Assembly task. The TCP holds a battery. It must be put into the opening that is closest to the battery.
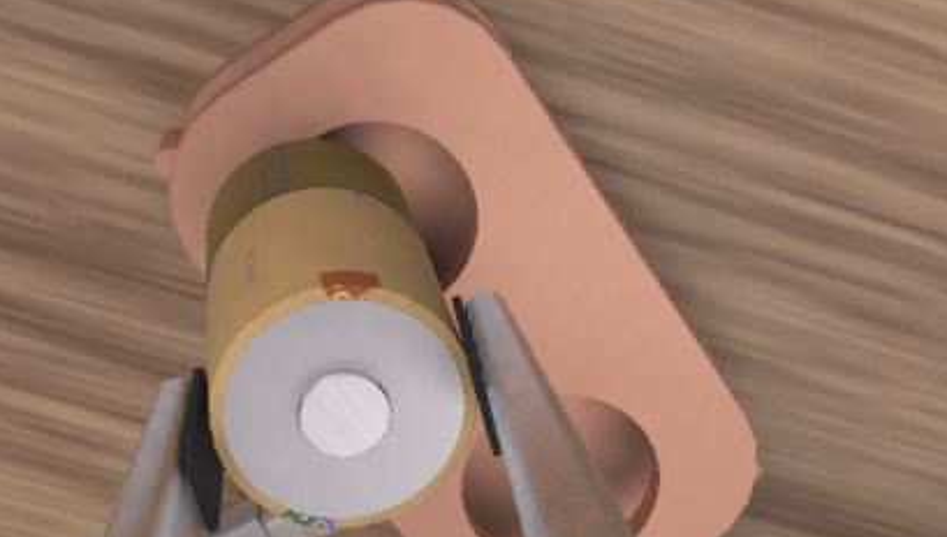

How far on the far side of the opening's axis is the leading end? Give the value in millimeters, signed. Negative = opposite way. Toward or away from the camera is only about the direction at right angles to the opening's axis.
1.3
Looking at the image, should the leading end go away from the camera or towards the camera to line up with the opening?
Towards
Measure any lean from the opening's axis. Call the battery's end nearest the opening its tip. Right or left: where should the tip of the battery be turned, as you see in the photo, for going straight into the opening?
right
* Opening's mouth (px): (372, 222)
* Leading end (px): (309, 237)
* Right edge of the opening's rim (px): (478, 214)
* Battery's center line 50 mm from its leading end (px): (336, 373)
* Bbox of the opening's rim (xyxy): [267, 121, 477, 320]
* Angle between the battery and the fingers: 3.4°
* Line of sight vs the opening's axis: 19.7°
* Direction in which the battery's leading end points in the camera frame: [-0.09, -0.32, 0.94]
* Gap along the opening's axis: 1.0 mm
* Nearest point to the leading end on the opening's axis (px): (373, 224)
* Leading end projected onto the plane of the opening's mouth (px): (309, 235)
